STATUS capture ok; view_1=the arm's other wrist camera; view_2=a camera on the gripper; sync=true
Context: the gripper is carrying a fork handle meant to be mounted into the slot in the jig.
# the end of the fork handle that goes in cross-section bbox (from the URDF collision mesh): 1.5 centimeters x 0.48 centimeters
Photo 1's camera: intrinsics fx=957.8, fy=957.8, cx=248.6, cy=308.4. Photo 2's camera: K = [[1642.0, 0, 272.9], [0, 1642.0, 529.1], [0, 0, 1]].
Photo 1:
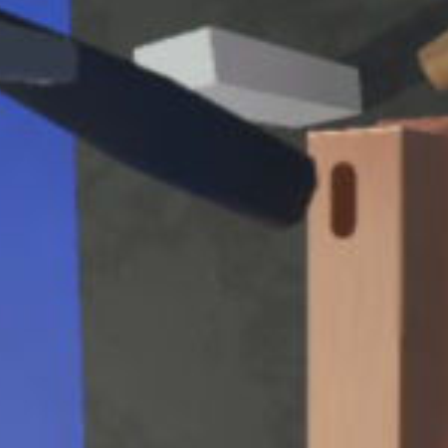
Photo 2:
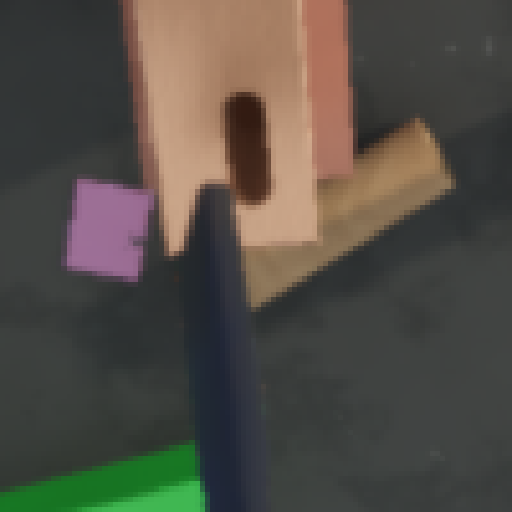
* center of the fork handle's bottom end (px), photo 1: x=306, y=199
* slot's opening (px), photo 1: x=343, y=200
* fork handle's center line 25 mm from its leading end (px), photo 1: x=222, y=158
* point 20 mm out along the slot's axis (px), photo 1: x=294, y=198
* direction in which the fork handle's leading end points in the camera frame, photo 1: [0.60, 0.18, 0.78]
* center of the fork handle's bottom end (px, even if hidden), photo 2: x=202, y=213
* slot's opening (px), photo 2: x=247, y=150
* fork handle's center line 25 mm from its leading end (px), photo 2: x=218, y=338
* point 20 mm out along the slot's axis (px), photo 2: x=245, y=199
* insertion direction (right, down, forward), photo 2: [0.00, -0.51, 0.86]
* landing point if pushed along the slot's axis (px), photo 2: x=209, y=151
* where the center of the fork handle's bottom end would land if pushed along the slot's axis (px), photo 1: x=365, y=201
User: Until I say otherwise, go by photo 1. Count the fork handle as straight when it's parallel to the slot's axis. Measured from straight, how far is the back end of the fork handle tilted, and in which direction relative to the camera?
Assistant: 5°, away from the camera
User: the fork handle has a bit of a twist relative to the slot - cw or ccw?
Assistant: cw
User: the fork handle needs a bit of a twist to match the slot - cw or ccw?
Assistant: ccw
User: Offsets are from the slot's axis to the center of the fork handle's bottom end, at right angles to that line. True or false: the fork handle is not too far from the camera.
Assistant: True
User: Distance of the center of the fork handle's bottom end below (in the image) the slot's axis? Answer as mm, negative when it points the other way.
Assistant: 0.0
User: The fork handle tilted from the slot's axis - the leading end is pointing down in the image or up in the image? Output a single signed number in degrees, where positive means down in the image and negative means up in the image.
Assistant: 14
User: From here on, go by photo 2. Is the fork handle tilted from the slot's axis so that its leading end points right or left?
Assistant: left
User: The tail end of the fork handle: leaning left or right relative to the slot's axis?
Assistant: right
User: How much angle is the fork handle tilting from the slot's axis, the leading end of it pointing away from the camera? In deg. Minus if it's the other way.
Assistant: -14
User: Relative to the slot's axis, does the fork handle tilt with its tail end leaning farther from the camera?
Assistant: yes
